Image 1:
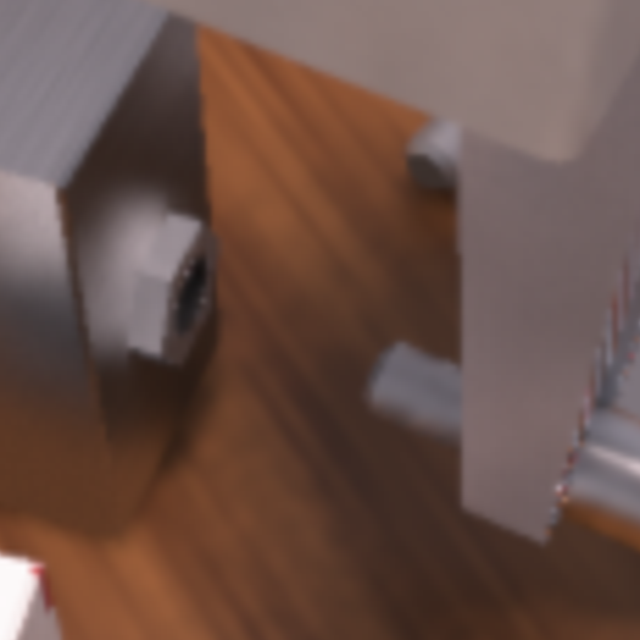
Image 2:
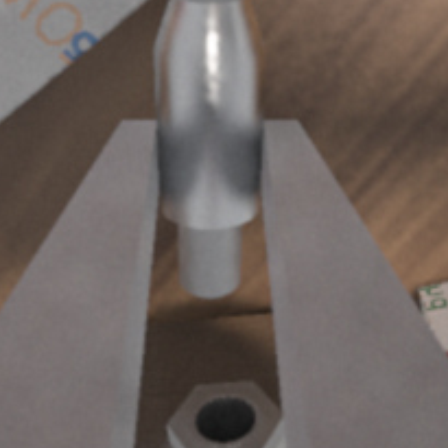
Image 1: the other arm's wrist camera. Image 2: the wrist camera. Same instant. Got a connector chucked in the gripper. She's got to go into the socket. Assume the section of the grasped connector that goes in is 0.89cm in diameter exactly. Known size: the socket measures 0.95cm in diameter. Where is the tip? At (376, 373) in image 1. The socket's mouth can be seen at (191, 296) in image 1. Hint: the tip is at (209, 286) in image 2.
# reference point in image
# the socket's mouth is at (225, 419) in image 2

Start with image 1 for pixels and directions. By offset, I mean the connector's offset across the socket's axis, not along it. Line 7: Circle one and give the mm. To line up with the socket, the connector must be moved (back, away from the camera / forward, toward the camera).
Forward, toward the camera, 3.5 mm

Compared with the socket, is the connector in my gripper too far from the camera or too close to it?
It's too far from the camera.

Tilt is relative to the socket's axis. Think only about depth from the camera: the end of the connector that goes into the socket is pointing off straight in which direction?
Away from the camera

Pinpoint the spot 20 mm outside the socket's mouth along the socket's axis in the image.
(356, 343)

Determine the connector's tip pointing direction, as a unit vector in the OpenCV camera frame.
[-0.91, -0.39, 0.15]

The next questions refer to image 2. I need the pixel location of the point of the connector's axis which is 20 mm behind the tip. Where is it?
(209, 164)

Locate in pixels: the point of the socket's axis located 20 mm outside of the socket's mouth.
(211, 319)

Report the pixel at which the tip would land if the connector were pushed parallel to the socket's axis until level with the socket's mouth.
(225, 398)

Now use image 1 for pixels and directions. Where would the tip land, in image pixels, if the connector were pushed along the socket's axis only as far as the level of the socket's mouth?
(193, 320)

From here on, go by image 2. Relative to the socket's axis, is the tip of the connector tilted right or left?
left

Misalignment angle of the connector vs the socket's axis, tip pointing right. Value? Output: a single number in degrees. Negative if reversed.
-6.5
